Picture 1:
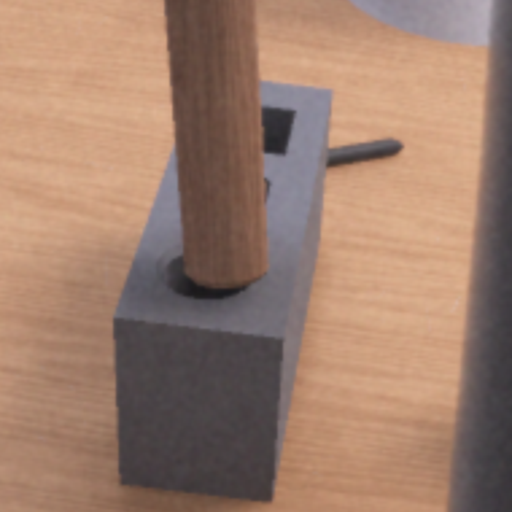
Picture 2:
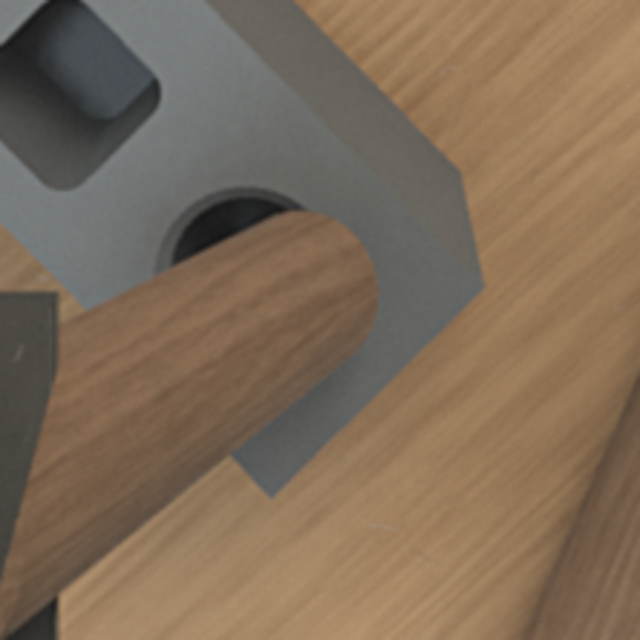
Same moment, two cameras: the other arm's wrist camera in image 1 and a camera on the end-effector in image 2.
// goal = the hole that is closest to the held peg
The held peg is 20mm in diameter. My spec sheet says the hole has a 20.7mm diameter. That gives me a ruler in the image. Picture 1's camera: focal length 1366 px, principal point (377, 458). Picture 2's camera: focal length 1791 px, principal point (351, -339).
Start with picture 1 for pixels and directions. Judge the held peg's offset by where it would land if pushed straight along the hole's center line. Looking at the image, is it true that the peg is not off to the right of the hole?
No
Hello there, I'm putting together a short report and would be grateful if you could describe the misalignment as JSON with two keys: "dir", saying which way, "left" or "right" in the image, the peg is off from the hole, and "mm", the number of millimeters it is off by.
{"dir": "right", "mm": 5}
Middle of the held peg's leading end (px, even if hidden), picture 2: (309, 287)
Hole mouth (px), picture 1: (206, 269)
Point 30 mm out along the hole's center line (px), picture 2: (230, 368)
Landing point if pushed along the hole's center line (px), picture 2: (310, 279)
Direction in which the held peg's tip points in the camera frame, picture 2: [0.30, 0.12, 0.95]
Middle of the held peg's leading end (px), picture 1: (227, 277)
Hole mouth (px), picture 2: (246, 279)
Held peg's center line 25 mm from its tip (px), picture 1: (220, 173)
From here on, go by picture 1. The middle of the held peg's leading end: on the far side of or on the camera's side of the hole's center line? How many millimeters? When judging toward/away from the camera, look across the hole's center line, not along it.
7 mm to the camera's side
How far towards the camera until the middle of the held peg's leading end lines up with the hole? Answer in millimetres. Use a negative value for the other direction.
-7
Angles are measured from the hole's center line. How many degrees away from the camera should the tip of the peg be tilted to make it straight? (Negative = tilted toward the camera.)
18°
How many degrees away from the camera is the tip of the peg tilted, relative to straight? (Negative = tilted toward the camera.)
-18°
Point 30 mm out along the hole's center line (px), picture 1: (208, 161)
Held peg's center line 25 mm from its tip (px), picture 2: (241, 331)
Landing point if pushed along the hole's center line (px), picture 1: (227, 286)
